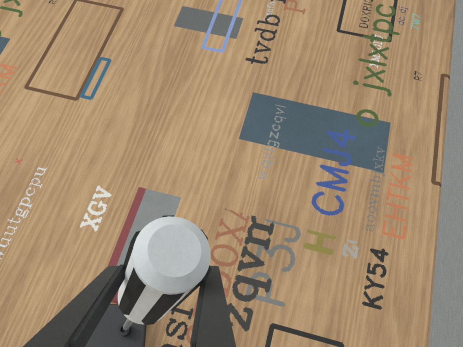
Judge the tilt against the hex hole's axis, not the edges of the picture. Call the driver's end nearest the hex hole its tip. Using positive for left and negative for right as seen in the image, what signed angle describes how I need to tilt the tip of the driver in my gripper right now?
-16.2°

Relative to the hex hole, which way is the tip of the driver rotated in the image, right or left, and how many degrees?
Left, 16.2 degrees

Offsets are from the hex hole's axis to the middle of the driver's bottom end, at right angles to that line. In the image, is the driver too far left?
No

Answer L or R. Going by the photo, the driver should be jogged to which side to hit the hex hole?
L
